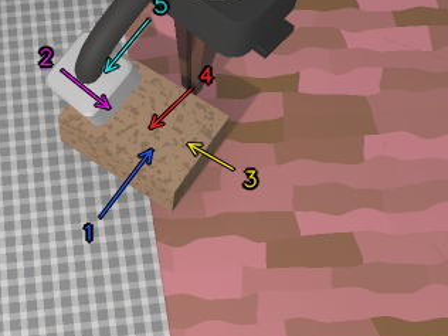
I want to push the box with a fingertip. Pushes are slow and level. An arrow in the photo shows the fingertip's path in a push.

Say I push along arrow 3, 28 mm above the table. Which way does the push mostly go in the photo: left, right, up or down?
left

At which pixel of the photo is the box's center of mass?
[142, 128]

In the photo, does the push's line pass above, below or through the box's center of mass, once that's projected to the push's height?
Through it

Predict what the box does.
It slides along with almost no turn.
